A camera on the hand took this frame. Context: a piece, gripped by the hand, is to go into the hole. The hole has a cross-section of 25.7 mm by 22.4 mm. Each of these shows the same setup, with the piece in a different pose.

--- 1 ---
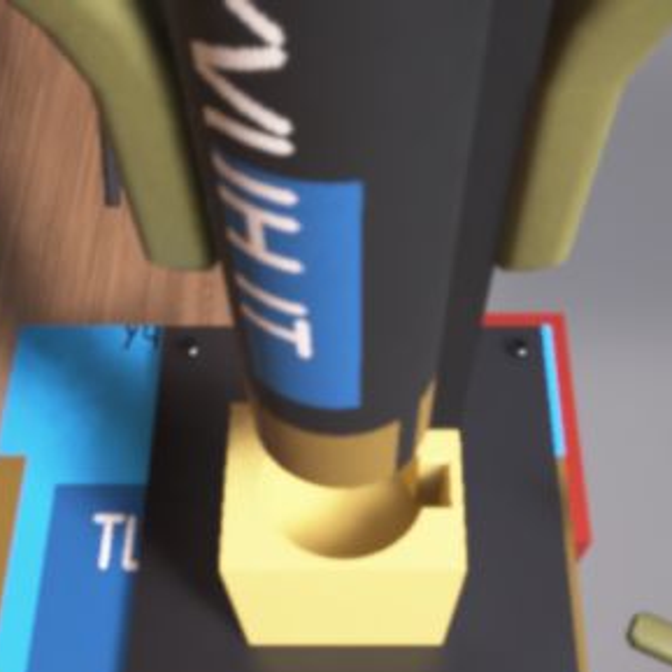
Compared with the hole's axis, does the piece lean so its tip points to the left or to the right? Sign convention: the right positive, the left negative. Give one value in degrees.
0.0
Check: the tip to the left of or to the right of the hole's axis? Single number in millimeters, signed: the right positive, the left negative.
0
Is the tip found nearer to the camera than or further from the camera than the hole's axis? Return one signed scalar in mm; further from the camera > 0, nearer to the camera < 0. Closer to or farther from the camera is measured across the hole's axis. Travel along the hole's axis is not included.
0
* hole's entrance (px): [343, 483]

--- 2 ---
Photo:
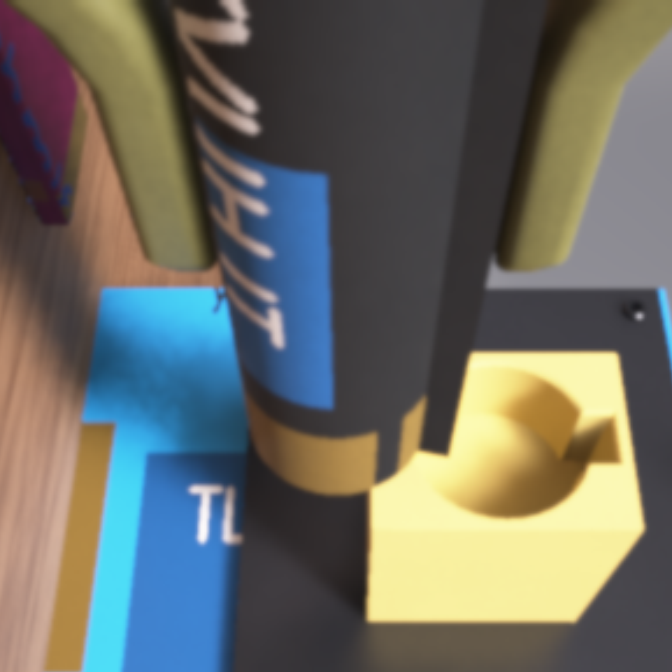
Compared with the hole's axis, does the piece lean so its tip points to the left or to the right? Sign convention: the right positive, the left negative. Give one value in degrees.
-0.2
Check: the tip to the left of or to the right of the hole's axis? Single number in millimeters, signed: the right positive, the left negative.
-20
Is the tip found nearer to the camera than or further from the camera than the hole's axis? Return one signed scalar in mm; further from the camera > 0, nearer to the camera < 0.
-4
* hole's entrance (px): [500, 437]

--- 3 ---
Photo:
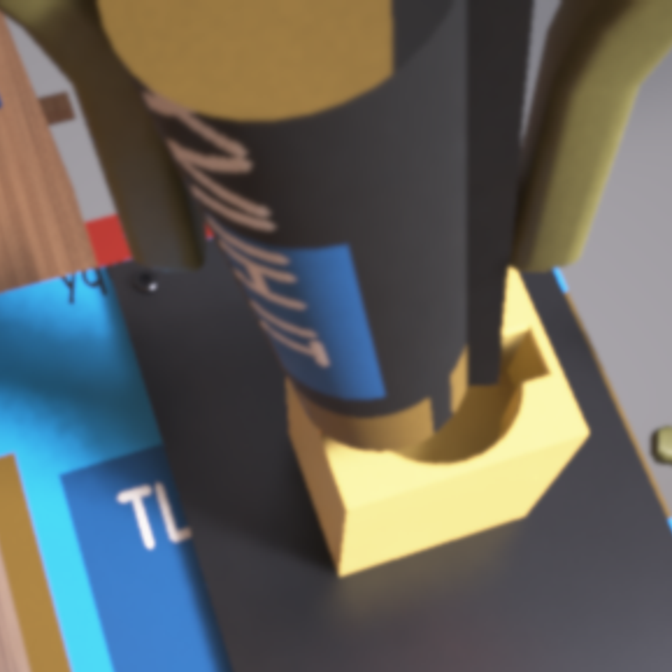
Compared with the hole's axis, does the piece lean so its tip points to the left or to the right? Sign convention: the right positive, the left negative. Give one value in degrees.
+9.0
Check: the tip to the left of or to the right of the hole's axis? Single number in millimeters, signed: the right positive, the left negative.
-7
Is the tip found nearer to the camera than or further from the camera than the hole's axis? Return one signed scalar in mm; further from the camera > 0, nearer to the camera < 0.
-3
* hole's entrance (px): [434, 381]

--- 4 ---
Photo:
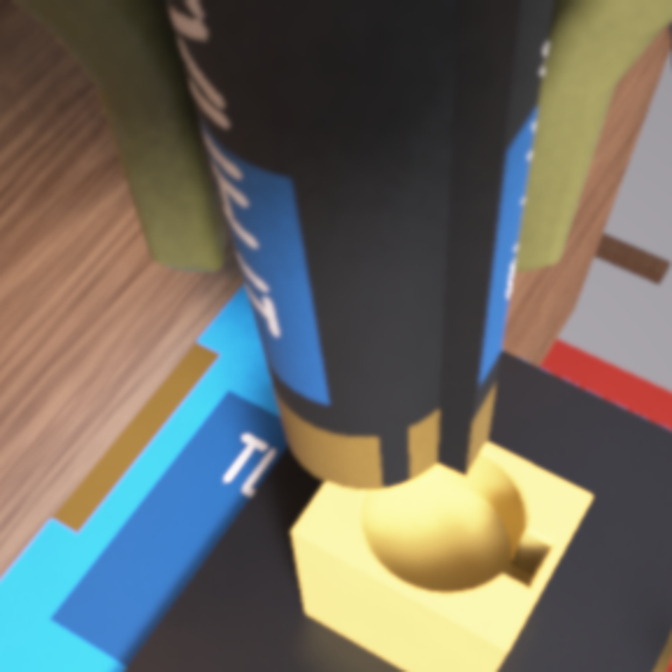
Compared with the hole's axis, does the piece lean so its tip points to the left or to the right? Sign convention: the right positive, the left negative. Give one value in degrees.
+3.8
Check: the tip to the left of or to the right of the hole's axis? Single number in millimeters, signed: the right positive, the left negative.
-11
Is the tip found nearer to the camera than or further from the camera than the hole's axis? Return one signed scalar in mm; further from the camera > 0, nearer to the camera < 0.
+3
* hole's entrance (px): [443, 513]

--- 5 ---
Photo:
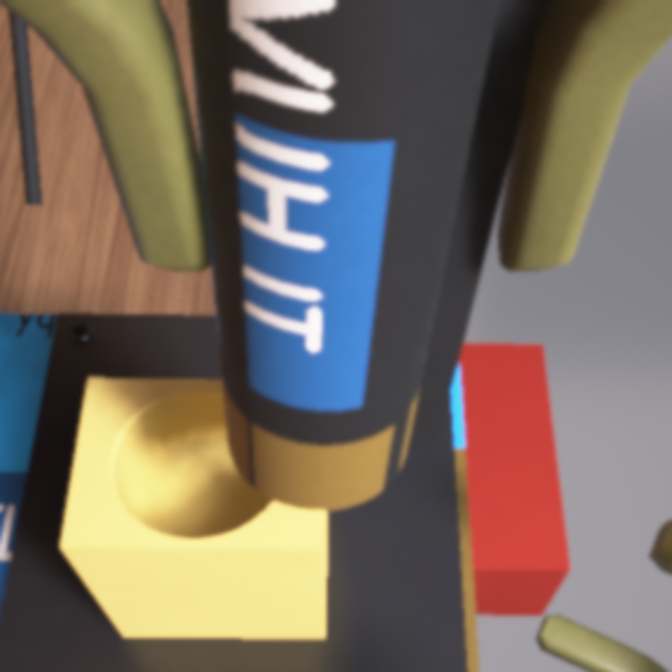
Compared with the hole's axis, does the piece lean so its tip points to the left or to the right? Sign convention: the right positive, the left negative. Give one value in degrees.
-4.2
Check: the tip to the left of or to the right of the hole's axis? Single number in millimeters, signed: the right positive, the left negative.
+15
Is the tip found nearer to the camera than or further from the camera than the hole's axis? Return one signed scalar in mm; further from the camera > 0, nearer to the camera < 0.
-7
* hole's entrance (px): [199, 459]

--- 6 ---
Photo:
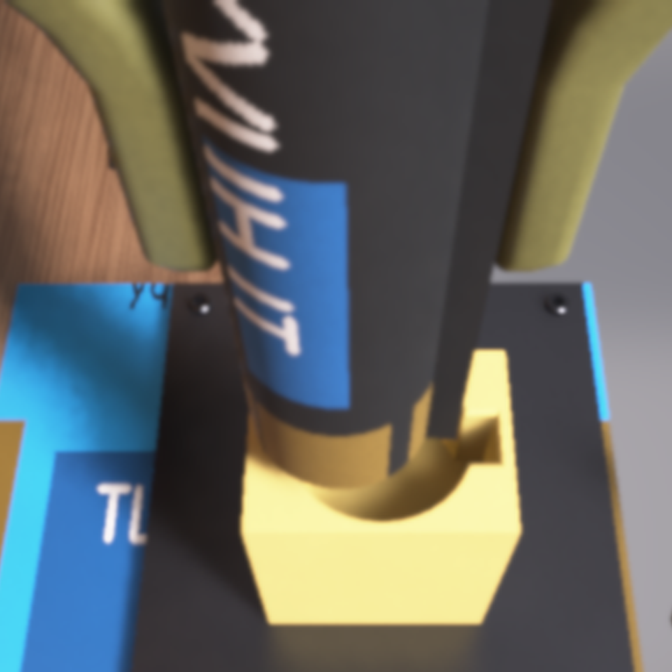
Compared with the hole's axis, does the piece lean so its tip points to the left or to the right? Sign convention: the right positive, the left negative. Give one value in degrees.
0.0
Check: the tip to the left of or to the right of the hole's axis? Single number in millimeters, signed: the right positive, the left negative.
-5
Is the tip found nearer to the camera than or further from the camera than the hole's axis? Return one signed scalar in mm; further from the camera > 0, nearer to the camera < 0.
+1
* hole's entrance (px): [380, 437]

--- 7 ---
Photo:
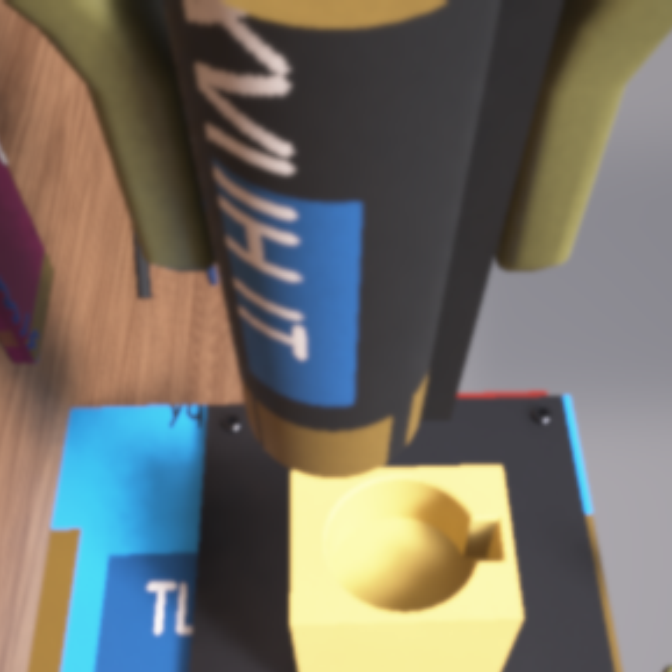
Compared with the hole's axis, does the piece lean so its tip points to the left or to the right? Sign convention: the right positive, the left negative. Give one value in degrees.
-1.7
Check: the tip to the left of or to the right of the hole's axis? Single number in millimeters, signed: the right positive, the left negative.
-9
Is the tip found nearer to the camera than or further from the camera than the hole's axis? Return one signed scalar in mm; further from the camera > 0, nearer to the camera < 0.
+3
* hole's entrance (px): [401, 541]

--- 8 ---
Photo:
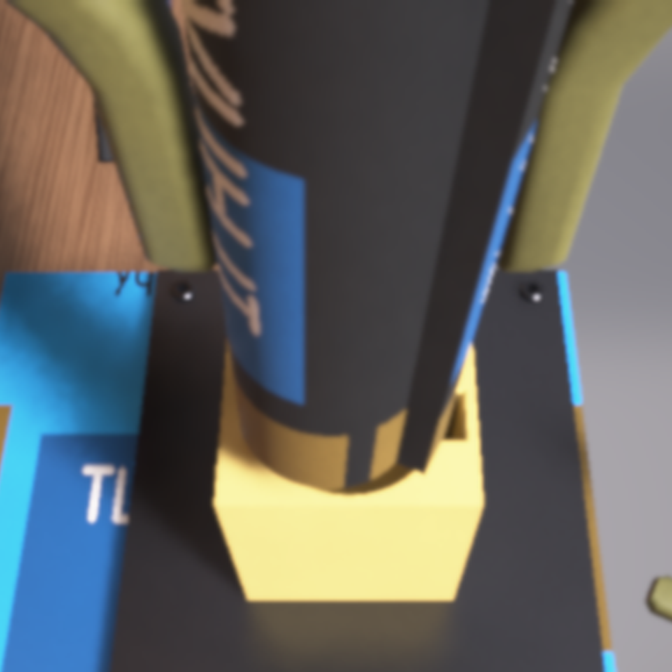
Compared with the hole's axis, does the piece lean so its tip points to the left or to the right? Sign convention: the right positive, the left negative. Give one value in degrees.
-3.2
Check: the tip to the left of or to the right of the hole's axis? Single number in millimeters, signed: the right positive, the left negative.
-3
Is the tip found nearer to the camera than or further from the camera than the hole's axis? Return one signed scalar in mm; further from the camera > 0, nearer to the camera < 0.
-4
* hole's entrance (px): [349, 414]
